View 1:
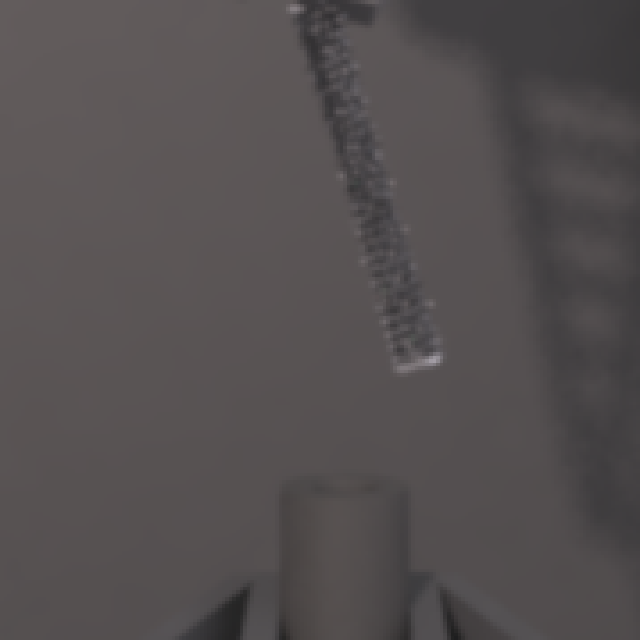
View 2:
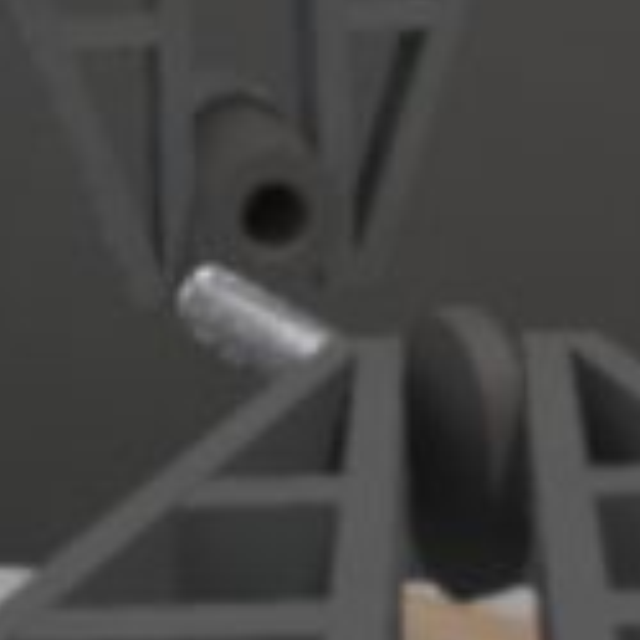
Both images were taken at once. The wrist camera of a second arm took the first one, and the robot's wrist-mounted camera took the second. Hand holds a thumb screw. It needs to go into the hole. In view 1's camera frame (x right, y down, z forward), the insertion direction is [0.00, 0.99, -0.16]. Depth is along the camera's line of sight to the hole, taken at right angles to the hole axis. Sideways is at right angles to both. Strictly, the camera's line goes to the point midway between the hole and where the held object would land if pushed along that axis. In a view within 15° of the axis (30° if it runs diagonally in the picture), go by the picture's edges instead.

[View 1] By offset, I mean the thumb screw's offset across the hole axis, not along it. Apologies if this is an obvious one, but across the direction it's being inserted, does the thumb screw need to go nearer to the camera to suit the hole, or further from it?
nearer
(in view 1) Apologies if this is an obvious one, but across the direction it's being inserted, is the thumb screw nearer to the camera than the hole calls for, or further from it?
further
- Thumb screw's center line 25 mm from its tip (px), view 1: (322, 33)
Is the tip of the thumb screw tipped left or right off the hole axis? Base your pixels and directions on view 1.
Right
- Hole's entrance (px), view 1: (344, 485)
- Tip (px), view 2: (207, 301)
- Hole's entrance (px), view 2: (275, 219)
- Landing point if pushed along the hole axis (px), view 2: (193, 267)
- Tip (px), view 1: (420, 364)
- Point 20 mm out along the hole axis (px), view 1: (344, 194)
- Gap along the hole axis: 7.9 mm
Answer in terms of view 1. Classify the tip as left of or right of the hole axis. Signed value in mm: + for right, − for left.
5.4
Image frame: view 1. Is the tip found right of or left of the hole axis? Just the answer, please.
Right
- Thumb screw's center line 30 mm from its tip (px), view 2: (446, 441)
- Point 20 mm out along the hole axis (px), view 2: (327, 303)
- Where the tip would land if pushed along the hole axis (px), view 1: (421, 478)
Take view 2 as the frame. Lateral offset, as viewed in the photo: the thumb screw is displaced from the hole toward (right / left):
Left
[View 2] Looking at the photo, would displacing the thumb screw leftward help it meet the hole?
No
